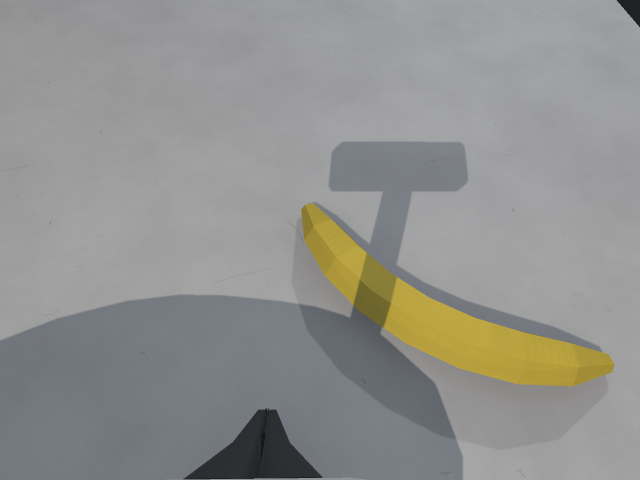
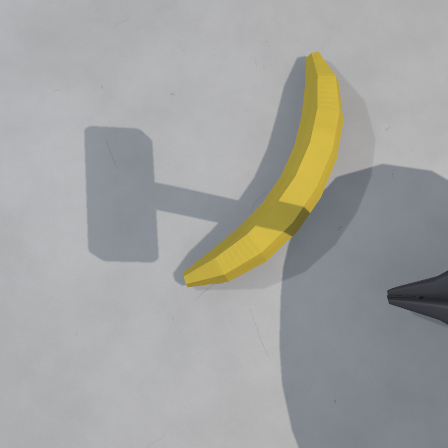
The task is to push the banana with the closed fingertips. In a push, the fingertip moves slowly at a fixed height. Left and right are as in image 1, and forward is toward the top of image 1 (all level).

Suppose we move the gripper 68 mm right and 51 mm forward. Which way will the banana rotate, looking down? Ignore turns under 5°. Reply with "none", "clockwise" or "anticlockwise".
none

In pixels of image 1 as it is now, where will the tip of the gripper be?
(420, 310)

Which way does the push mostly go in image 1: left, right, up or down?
right
